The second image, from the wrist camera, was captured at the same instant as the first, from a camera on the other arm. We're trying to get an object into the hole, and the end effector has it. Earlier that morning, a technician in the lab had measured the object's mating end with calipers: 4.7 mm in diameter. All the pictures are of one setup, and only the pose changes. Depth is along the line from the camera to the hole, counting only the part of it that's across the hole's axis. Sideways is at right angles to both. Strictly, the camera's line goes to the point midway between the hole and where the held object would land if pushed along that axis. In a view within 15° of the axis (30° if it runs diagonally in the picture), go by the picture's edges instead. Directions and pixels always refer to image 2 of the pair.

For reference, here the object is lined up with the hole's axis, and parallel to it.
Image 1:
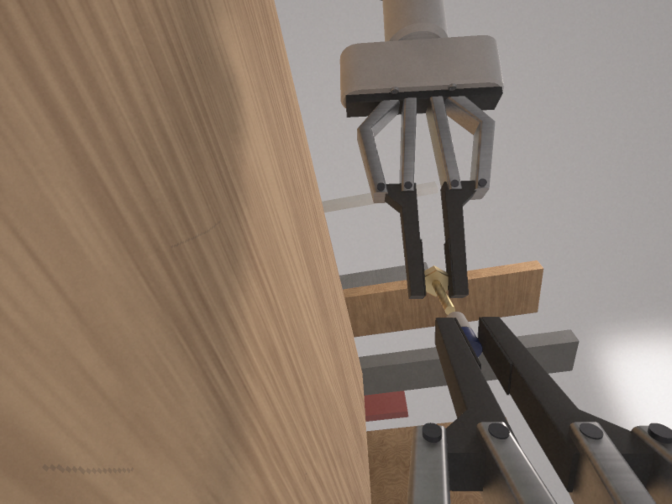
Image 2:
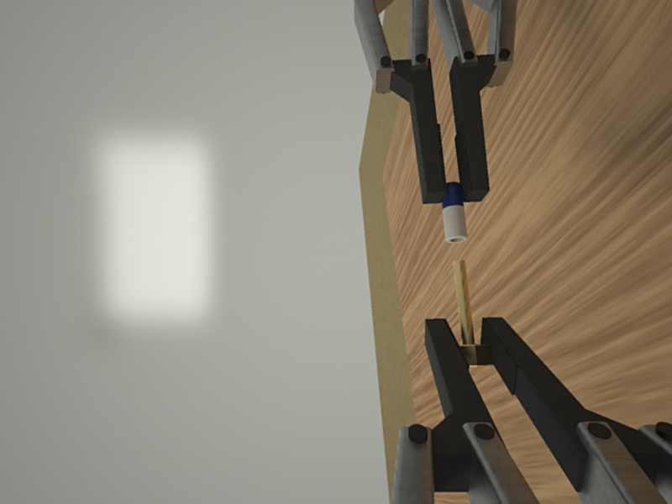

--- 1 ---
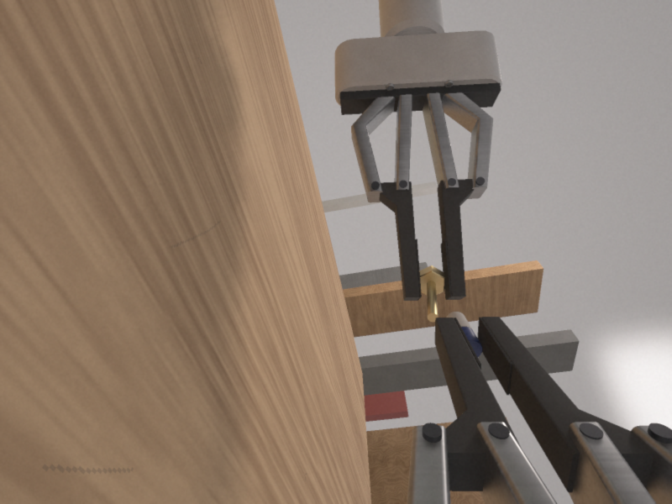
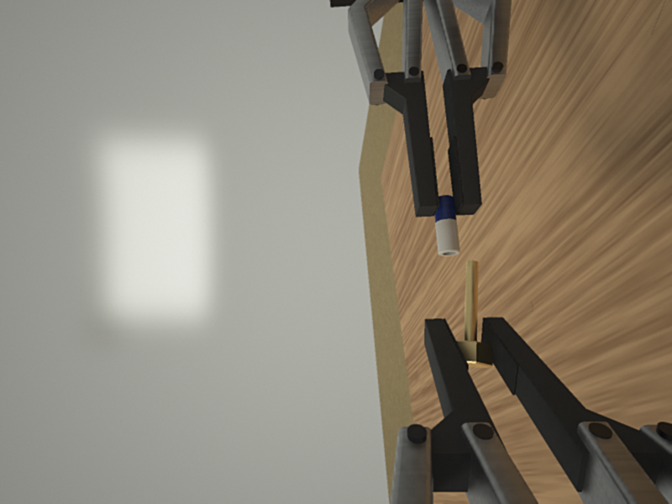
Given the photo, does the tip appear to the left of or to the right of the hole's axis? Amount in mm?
right, 8.4 mm

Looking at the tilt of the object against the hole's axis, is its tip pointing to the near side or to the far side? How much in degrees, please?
far side, 7.0°

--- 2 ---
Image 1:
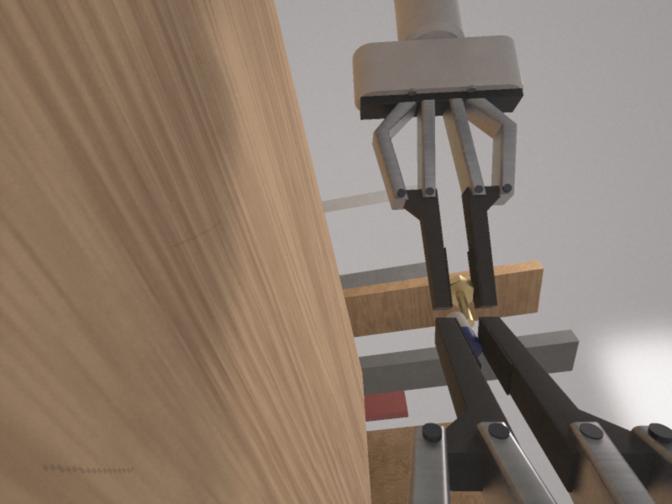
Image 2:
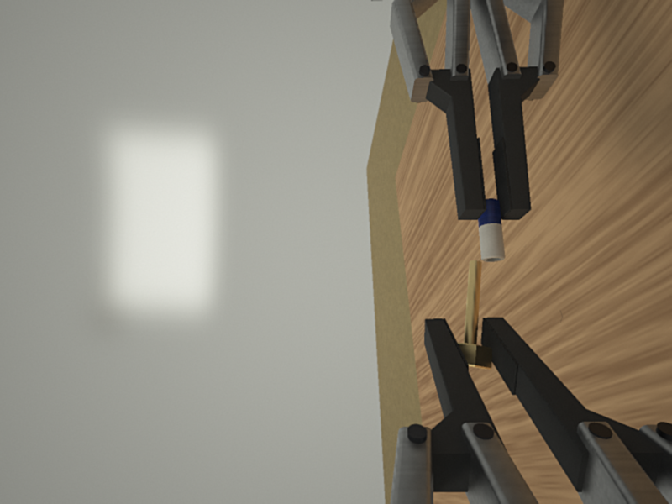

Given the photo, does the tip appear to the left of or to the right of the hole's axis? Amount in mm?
left, 6.5 mm

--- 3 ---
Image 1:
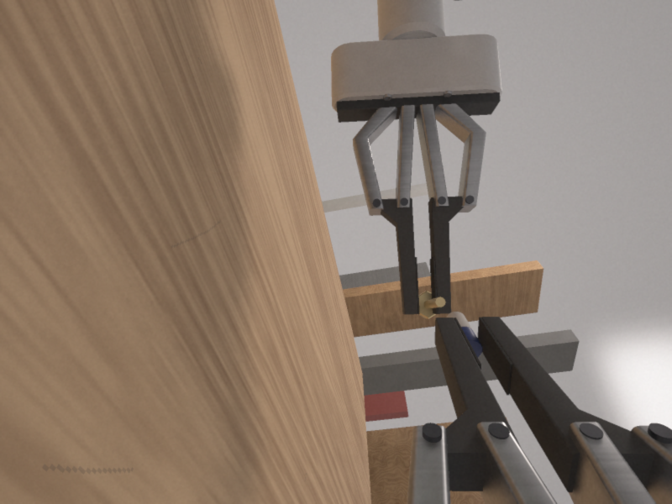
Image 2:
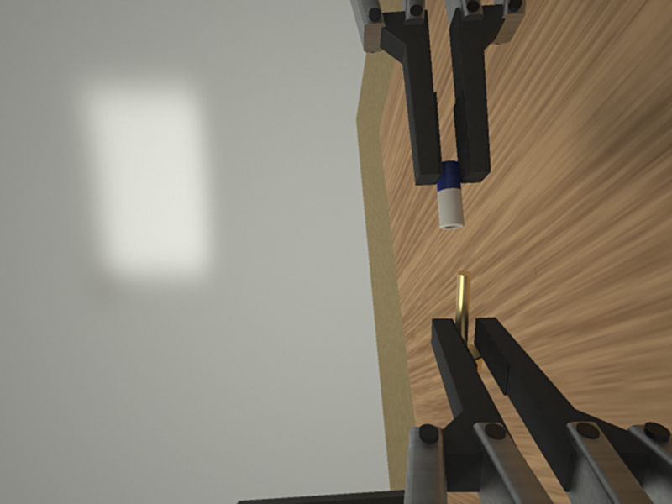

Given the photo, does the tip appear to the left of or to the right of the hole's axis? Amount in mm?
right, 2.9 mm

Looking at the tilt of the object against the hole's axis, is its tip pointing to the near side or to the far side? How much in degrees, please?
near side, 27.2°

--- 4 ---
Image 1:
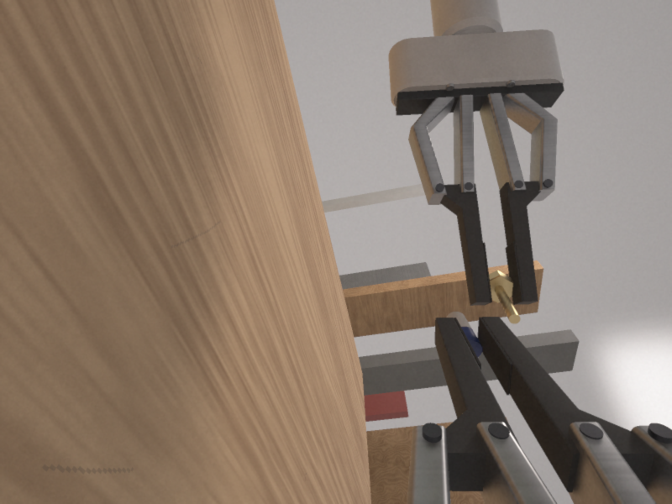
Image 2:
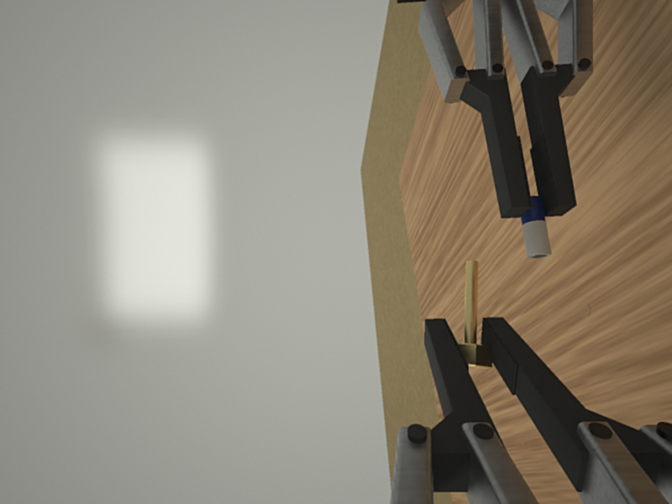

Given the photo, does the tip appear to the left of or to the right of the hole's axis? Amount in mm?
left, 24.2 mm
